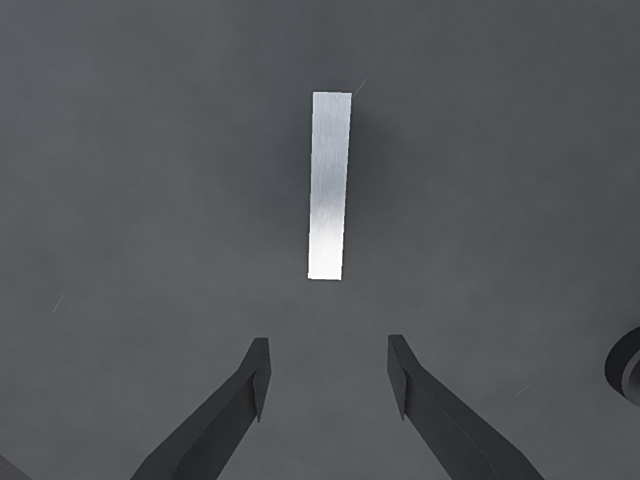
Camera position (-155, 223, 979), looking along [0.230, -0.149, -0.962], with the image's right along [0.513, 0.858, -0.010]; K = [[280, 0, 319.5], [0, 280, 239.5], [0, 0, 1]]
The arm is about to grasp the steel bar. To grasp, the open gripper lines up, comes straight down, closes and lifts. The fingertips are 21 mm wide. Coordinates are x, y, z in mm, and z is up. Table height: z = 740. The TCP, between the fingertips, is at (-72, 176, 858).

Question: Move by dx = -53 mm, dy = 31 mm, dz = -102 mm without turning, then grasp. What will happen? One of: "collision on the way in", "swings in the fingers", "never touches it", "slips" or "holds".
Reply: holds

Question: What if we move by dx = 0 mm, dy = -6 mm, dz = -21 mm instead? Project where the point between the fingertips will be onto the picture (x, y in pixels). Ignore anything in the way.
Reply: (318, 335)

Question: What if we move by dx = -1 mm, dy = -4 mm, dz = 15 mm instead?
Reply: (320, 378)
